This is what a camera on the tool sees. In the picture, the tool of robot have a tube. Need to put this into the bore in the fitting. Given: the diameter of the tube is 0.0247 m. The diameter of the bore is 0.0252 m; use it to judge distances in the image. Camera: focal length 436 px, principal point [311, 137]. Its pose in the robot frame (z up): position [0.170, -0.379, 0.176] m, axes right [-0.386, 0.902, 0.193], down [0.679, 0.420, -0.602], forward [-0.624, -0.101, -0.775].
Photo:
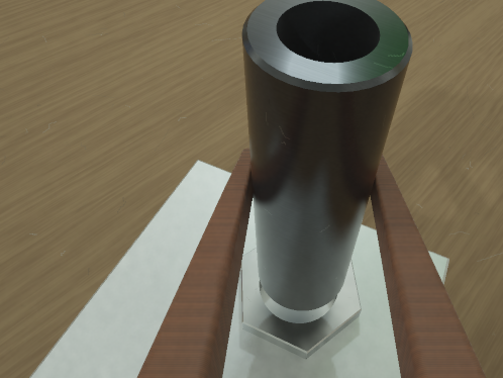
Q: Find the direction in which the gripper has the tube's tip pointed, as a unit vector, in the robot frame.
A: [0.00, 0.14, -0.99]

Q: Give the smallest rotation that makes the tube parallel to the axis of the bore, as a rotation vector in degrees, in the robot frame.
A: [0, 0, 0]

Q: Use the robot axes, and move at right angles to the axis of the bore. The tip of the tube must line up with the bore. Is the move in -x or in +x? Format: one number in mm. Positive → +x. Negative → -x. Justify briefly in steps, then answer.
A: Move right ≈ -0.4 mm, along [-0.31, 0.94, 0.14]
Move away from the camera ≈ 3.0 mm, along [-0.95, -0.30, -0.04]
x: -0.4 × -0.31 + 3.0 × -0.95 = -2.7 mm
=> -2.7

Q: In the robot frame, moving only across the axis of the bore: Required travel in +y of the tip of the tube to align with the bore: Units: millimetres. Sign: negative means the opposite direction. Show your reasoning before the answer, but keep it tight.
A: Move right ≈ -0.4 mm, along [-0.31, 0.94, 0.14]
Move away from the camera ≈ 3.0 mm, along [-0.95, -0.30, -0.04]
y: -0.4 × 0.94 + 3.0 × -0.3 = -1.3 mm
=> -1.3

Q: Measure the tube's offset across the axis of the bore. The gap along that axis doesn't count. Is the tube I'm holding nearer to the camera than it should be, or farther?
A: It's nearer than it should be.

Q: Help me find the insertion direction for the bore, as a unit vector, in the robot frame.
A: [0.00, 0.14, -0.99]

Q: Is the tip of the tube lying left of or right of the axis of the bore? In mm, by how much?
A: right, 0.4 mm
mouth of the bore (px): [299, 282]
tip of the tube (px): [302, 266]
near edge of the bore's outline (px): [294, 323]
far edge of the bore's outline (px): [303, 245]
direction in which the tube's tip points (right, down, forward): [-0.06, 0.66, 0.75]

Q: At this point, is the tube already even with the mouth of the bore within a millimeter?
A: no
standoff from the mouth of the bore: 18.2 mm
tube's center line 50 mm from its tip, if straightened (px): [314, 154]
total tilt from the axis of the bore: 0°
